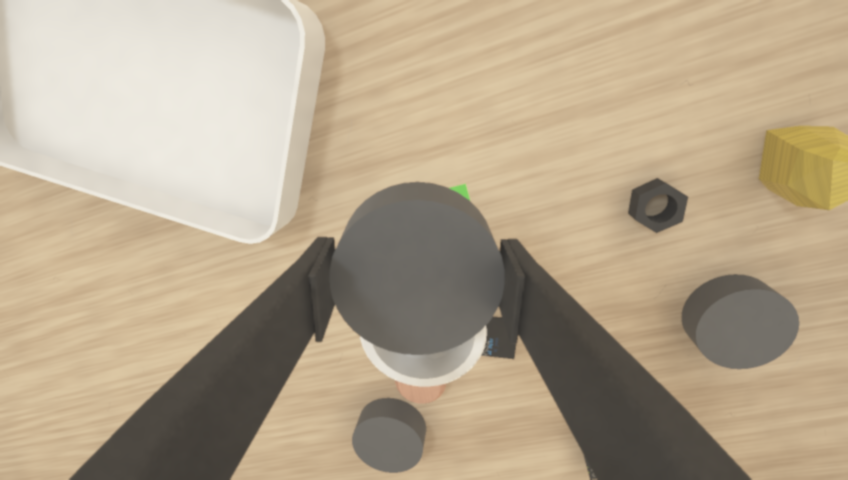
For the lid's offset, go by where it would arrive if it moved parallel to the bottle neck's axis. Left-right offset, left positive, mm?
5.8 mm
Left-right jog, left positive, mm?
-5.8 mm
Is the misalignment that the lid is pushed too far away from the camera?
No
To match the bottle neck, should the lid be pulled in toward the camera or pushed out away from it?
Pushed out
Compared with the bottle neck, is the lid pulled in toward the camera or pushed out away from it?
Pulled in
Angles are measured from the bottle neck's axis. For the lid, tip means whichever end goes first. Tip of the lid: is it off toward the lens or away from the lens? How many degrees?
Toward the lens, 3°
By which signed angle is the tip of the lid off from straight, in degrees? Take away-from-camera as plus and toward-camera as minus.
-3°
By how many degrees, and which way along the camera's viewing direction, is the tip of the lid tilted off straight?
3° toward the camera
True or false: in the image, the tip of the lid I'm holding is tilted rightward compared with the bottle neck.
False
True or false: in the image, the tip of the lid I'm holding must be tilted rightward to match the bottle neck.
True
